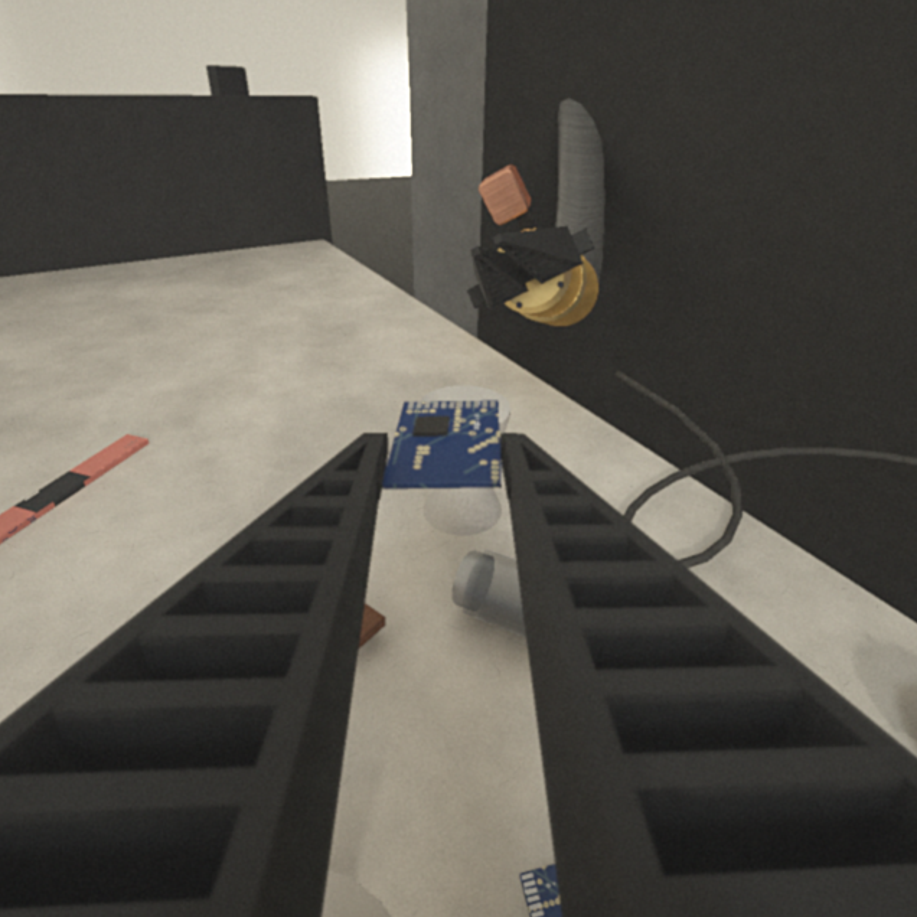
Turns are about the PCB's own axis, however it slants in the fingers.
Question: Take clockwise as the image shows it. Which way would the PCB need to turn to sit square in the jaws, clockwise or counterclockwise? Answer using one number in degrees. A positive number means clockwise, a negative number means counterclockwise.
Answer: 3

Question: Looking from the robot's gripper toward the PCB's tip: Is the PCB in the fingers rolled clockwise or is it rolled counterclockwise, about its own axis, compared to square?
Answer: Counterclockwise

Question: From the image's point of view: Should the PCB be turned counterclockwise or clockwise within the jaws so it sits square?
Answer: Clockwise
